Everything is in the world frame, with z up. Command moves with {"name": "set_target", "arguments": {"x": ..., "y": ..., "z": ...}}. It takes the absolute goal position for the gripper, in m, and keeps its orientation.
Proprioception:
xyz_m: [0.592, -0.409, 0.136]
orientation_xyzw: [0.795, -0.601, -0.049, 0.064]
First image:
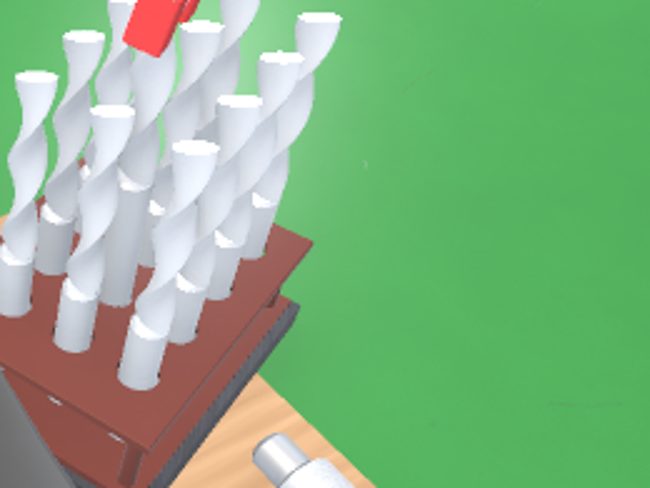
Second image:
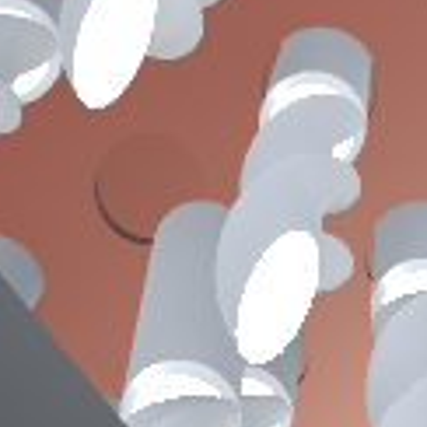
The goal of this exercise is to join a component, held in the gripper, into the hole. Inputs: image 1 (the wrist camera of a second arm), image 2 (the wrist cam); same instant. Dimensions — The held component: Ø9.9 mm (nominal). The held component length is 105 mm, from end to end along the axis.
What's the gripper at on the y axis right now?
-0.409 m
